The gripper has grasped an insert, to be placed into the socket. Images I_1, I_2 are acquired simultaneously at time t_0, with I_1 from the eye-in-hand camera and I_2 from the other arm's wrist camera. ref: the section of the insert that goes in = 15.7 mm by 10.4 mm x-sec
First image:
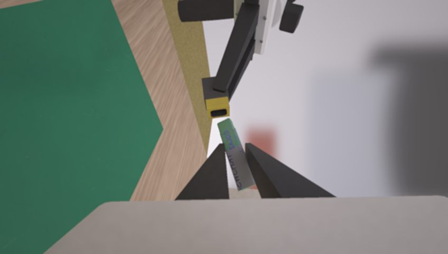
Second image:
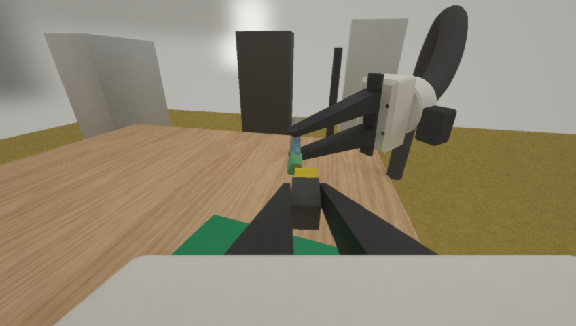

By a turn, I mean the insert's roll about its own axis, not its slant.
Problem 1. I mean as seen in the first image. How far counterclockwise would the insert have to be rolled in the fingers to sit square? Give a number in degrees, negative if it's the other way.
-21

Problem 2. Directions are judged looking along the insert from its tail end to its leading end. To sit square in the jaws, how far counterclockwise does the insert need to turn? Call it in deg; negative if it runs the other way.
-21

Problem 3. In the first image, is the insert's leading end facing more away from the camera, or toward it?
Away

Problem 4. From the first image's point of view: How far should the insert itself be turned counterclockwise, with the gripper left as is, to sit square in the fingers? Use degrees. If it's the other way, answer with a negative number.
-21
